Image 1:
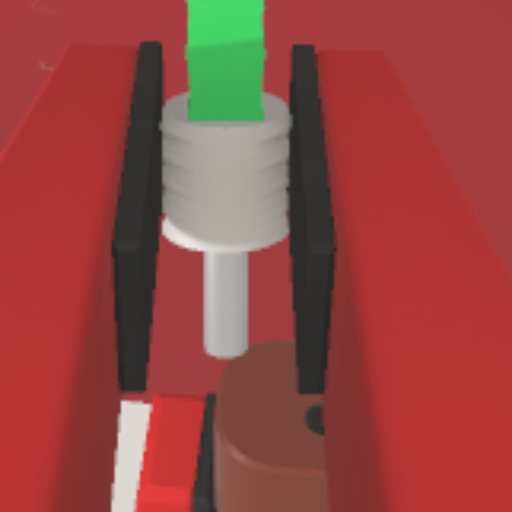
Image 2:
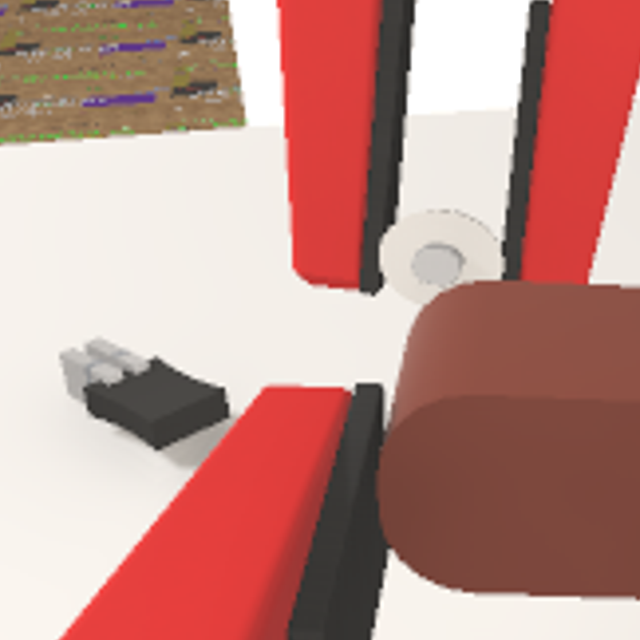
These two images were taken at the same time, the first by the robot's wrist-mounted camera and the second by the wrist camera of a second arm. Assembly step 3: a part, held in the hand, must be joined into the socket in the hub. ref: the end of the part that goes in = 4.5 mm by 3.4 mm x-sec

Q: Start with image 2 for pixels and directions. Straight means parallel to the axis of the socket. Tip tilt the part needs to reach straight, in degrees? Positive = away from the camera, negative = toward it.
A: +22°

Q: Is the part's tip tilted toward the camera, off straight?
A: Yes.

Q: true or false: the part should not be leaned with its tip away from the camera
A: false

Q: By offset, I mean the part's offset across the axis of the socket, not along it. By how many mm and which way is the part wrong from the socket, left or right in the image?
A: 11.7 mm left

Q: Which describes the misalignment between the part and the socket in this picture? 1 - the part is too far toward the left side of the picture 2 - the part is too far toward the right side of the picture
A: 1

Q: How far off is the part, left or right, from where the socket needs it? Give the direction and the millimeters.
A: 11.7 mm left
